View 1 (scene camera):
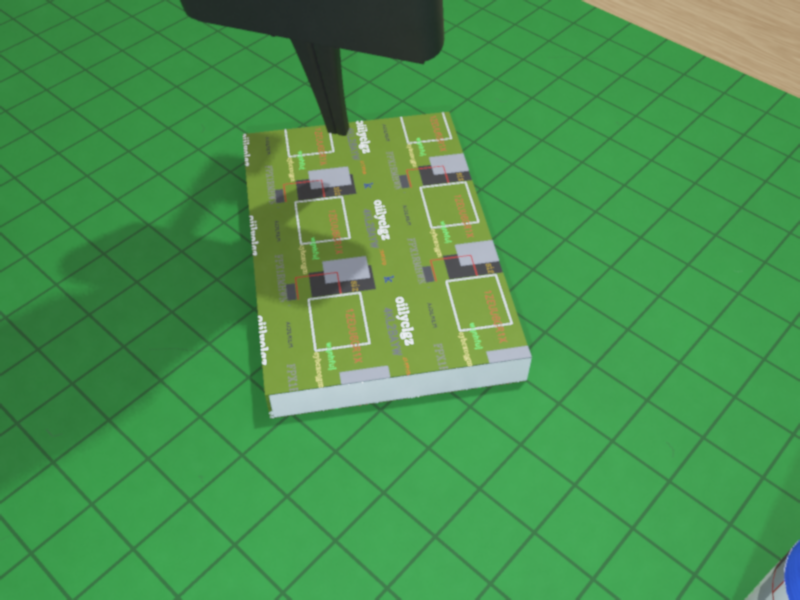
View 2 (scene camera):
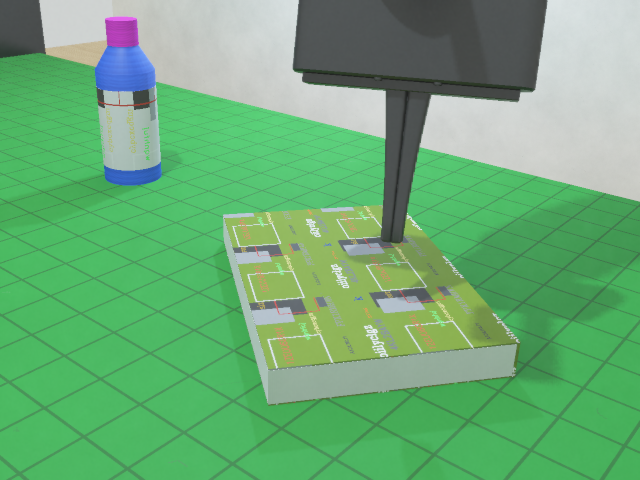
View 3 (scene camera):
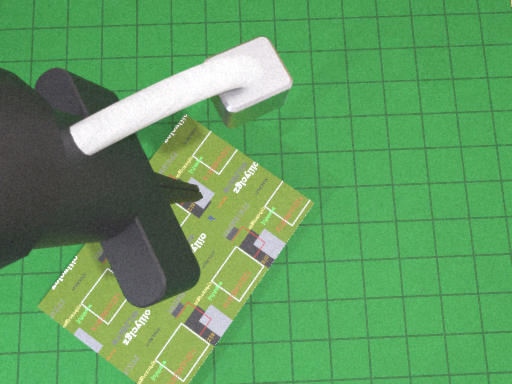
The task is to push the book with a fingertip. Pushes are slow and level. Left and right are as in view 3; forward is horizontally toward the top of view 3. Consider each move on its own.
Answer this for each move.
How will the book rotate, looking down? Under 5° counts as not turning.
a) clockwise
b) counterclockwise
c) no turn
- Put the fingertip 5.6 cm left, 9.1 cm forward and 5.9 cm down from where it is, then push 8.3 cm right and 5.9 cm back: a
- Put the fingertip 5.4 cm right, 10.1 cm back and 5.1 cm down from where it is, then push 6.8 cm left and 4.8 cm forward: c
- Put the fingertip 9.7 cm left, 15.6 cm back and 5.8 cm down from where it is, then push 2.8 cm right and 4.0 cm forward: c
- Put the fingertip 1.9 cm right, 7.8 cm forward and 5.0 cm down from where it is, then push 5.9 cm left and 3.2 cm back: b
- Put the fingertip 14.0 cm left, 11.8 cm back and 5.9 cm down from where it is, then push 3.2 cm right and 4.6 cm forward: a
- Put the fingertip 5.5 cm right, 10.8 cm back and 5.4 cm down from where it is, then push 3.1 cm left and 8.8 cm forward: b
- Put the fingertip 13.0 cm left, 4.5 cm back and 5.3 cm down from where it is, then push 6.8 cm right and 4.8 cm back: b
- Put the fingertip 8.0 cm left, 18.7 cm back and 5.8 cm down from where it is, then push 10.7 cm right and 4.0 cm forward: b
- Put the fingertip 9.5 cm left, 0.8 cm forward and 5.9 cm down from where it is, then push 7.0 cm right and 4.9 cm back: c
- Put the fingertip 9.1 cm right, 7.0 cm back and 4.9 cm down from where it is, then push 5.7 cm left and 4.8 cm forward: b
